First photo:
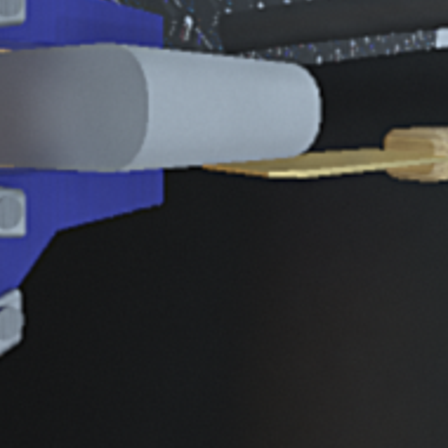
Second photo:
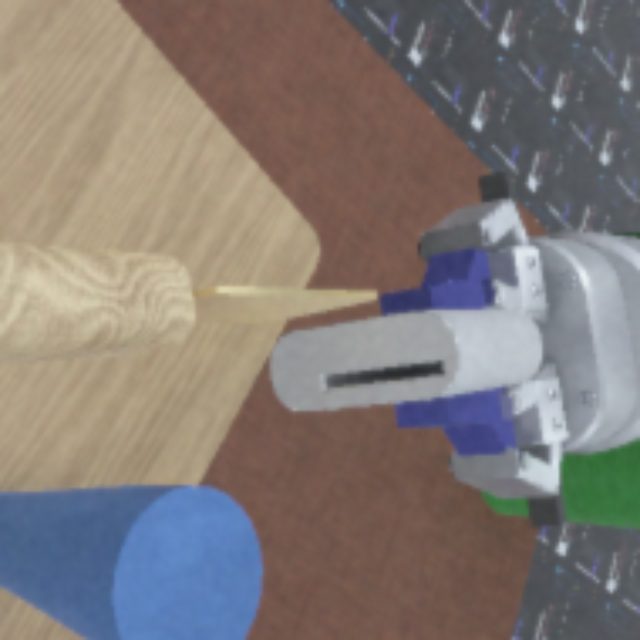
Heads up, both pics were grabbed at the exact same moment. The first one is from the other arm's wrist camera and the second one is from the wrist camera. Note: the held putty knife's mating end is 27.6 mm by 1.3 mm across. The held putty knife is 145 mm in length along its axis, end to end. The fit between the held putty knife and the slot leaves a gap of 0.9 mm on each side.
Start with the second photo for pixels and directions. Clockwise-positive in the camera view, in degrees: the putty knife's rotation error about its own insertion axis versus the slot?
-3°
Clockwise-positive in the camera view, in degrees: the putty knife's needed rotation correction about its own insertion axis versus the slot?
3°
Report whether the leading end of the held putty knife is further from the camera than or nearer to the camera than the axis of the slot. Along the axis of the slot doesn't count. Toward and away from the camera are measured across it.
Further
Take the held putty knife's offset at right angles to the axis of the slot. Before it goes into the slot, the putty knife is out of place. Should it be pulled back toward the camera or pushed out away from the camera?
Pulled back
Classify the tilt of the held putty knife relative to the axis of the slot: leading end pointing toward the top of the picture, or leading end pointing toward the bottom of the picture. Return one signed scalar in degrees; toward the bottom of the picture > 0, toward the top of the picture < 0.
0
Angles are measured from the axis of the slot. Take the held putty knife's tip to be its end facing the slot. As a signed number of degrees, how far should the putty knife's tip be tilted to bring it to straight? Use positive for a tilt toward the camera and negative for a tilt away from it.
+7°
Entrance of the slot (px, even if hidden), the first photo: (242, 95)
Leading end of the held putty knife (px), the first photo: (234, 169)
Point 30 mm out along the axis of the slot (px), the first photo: (318, 98)
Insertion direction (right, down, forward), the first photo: [-0.54, 0.00, -0.84]
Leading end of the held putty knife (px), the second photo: (333, 307)
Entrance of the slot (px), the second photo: (380, 375)
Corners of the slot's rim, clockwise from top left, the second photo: (323, 375), (440, 360), (442, 374), (324, 388)
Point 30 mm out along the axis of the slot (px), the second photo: (306, 384)
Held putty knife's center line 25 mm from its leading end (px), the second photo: (281, 307)
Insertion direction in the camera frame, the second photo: [0.65, -0.01, 0.76]
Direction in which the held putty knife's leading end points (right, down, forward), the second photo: [0.55, 0.01, 0.83]
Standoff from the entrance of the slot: 5 mm
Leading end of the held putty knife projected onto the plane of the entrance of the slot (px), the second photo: (345, 307)
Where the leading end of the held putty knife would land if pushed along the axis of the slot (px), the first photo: (219, 171)
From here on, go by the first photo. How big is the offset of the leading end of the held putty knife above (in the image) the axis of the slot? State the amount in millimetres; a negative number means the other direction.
-16
